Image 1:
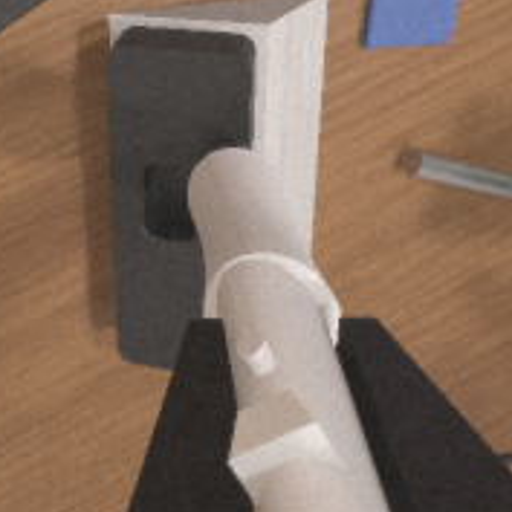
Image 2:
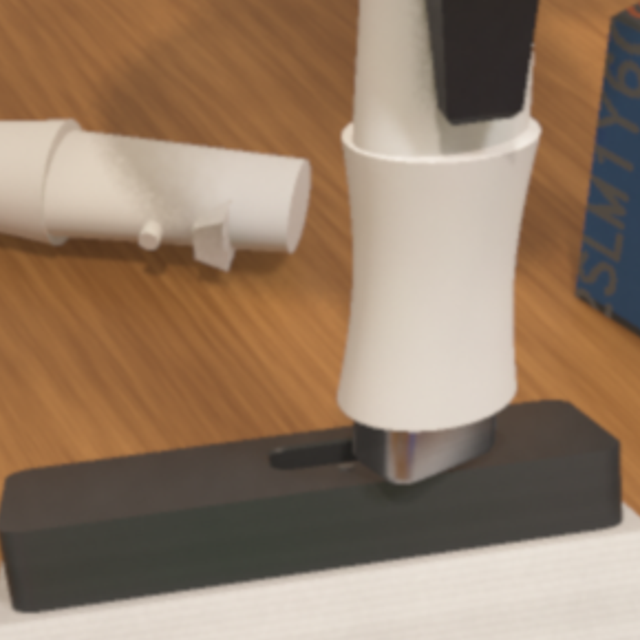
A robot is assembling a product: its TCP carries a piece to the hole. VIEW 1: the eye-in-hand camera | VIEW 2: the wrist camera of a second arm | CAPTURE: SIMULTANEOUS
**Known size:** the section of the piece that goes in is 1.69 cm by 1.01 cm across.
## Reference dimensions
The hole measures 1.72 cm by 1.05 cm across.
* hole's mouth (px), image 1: (168, 205)
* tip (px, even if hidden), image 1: (235, 181)
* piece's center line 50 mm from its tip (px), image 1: (290, 387)
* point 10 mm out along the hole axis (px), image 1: (157, 236)
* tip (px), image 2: (424, 451)
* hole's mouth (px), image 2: (336, 451)
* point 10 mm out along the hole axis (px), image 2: (328, 375)
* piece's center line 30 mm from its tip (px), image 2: (437, 211)
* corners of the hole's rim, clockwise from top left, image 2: (265, 449), (394, 432), (409, 452), (274, 471)
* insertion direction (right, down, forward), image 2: [0.09, 0.93, 0.36]
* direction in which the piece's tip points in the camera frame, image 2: [-0.03, 0.82, 0.57]
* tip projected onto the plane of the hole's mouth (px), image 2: (425, 470)
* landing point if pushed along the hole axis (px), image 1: (237, 174)
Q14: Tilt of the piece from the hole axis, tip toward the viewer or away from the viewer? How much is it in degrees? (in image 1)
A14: away, 8°
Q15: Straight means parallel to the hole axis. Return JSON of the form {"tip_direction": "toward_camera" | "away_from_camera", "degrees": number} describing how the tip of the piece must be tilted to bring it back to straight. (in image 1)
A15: {"tip_direction": "toward_camera", "degrees": 8}
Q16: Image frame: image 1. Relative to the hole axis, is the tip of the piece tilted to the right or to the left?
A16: left
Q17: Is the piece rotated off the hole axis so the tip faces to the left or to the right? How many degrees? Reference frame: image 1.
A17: left, 13°
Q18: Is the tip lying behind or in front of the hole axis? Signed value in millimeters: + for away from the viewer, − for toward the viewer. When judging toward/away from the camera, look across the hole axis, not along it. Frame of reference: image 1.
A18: -11.8
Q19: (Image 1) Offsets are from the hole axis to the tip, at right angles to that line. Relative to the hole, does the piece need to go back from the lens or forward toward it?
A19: Back from the lens, 11.8 mm.
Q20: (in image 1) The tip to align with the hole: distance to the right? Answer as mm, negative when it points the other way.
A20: -11.2
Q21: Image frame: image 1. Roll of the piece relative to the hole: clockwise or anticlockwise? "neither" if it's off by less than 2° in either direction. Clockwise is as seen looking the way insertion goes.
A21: anticlockwise
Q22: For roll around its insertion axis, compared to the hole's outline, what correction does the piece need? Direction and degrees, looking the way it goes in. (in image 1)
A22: Clockwise 29°
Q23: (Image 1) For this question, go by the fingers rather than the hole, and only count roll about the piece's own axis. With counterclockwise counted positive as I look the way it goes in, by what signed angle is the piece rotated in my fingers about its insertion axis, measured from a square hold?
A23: 29°
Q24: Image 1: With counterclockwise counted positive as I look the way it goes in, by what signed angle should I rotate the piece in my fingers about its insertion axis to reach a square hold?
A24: -29°
